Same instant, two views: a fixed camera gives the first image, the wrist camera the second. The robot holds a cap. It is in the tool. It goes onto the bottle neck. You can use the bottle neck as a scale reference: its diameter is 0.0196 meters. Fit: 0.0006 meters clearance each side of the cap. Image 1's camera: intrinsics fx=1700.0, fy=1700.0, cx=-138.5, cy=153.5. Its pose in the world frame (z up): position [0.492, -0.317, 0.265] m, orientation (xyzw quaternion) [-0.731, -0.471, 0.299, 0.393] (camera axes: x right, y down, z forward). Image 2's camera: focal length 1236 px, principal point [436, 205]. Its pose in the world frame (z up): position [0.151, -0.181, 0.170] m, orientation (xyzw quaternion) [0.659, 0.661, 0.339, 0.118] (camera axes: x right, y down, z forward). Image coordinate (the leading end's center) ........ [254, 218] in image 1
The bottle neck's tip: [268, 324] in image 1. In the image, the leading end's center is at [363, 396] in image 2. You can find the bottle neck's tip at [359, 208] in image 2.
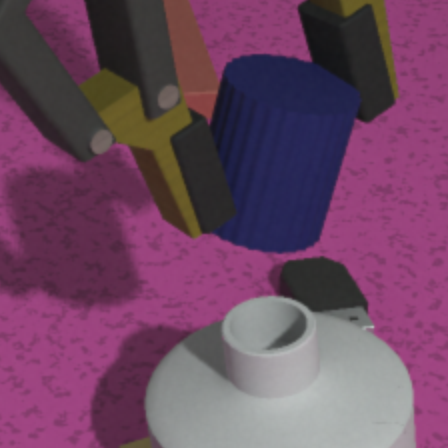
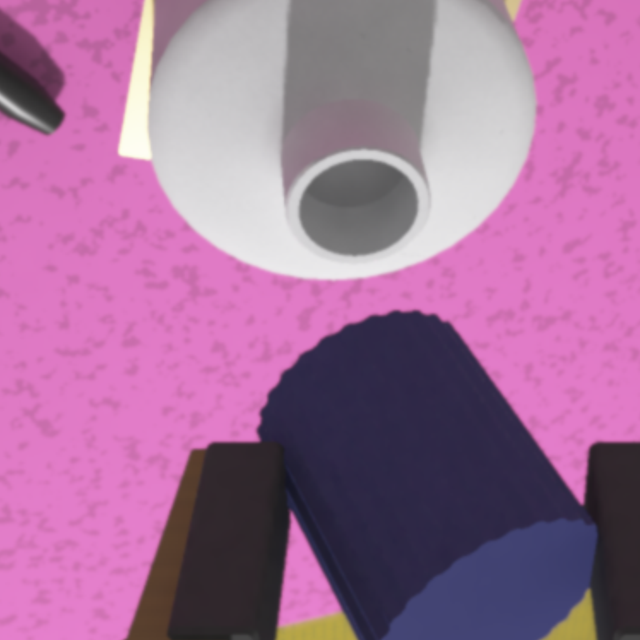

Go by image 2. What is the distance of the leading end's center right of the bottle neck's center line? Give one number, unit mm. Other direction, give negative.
-3

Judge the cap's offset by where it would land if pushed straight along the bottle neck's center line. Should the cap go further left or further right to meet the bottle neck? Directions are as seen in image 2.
right

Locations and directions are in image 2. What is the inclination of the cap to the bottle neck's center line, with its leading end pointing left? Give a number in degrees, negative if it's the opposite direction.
19

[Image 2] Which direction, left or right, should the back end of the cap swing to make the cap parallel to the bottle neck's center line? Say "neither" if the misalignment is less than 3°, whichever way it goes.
left

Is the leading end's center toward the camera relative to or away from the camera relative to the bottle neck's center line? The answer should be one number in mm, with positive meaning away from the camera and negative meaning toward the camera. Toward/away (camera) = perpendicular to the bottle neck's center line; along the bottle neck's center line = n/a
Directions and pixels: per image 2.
3

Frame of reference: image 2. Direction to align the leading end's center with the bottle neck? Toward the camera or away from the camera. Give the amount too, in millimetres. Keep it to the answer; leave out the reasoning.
3 mm toward

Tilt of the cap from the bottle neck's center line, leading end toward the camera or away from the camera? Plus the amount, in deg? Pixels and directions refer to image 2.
7° toward

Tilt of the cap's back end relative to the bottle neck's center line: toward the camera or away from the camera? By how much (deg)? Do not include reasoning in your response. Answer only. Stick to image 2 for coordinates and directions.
7° away

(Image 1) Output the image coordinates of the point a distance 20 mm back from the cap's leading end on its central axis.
[279, 130]

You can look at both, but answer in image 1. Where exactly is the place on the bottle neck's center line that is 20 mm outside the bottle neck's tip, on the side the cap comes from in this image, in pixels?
[259, 249]

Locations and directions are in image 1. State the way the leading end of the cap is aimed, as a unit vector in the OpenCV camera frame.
[-0.13, 0.87, 0.47]

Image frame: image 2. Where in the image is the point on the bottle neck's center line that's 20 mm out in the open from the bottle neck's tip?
[375, 307]

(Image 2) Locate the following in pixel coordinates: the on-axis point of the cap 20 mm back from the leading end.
[445, 531]

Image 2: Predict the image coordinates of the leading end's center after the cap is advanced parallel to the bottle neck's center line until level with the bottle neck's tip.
[339, 231]

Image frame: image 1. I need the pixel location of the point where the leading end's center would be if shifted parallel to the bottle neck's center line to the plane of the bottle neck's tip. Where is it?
[268, 338]
